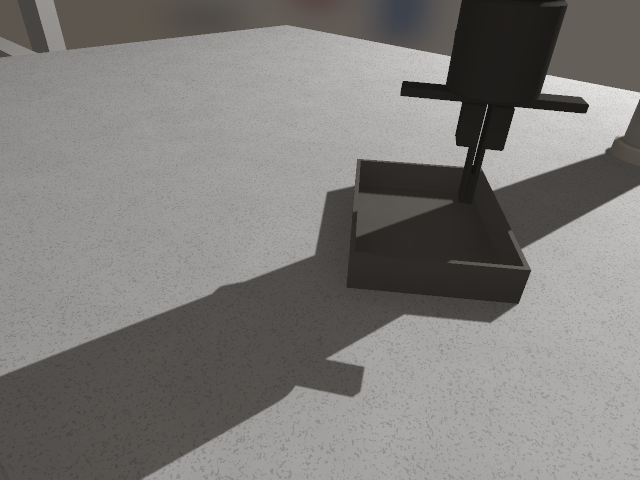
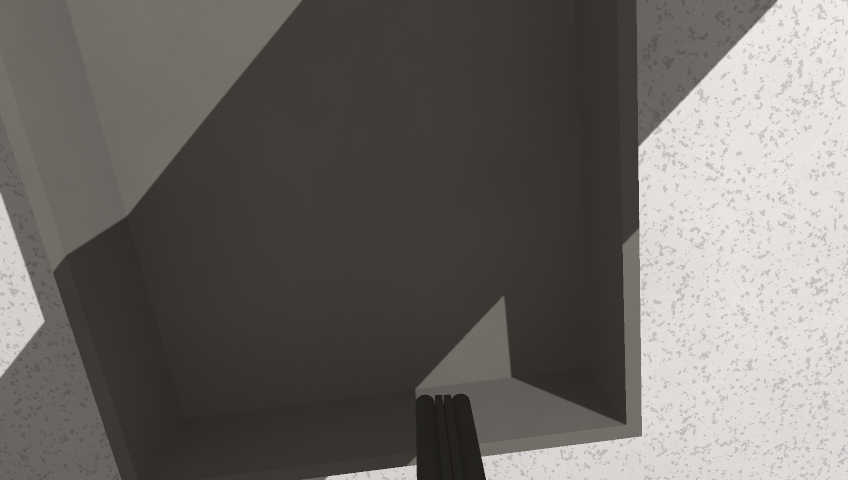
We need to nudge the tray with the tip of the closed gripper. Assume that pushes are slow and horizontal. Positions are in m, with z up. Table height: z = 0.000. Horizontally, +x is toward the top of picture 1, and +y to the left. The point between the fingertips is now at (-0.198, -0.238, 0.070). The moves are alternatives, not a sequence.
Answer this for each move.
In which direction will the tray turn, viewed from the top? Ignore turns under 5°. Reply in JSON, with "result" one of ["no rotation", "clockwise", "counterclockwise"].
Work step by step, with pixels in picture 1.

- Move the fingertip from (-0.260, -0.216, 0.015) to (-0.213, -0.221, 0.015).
Center of mass: (422, 225)
Path: (441, 307) to (433, 267)
Looking along the push, its line passes 0.001 m right of the center of mass.
That leaves almost no lever to turn it.
Answer: {"result": "no rotation"}

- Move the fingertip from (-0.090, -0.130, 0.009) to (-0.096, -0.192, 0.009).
Center of mass: (422, 225)
Path: (320, 197) to (379, 202)
Looking along the push, its line passes 0.039 m left of the center of mass.
Pushing on the left turns it clockwise.
Answer: {"result": "clockwise"}

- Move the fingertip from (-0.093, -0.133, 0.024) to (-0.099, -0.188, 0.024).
Center of mass: (422, 225)
Path: (323, 186) to (378, 190)
Looking along the push, its line passes 0.036 m left of the center of mass.
Pushing on the left turns it clockwise.
Answer: {"result": "clockwise"}

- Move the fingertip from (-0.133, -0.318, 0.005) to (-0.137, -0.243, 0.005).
Center of mass: (422, 225)
Path: (513, 228) to (437, 227)
Looking along the push, its line passes 0.002 m right of the center of mass.
That leaves almost no lever to turn it.
Answer: {"result": "no rotation"}

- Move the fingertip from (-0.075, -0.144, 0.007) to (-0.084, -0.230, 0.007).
Center of mass: (422, 225)
Path: (333, 193) to (414, 200)
Looking along the push, its line passes 0.055 m left of the center of mass.
Pushing on the left turns it clockwise.
Answer: {"result": "clockwise"}

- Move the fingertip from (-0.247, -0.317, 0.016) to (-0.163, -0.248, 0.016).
Center of mass: (422, 225)
Path: (571, 298) to (451, 233)
Looking along the push, its line passes 0.001 m right of the center of mass.
The fingertip meets that side 45° from head-on, so it slides along it, and the force ends up left of the center of mass.
That turns it clockwise.
Answer: {"result": "clockwise"}

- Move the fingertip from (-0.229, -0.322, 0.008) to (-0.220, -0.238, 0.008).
Center of mass: (422, 225)
Path: (562, 290) to (455, 280)
Looking along the push, its line passes 0.079 m left of the center of mass.
Pushing on the left turns it clockwise.
Answer: {"result": "clockwise"}

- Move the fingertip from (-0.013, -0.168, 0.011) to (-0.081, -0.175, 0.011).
Center of mass: (422, 225)
Path: (352, 166) to (362, 193)
Looking along the push, its line passes 0.047 m right of the center of mass.
Pushing on the right turns it counterclockwise.
Answer: {"result": "counterclockwise"}
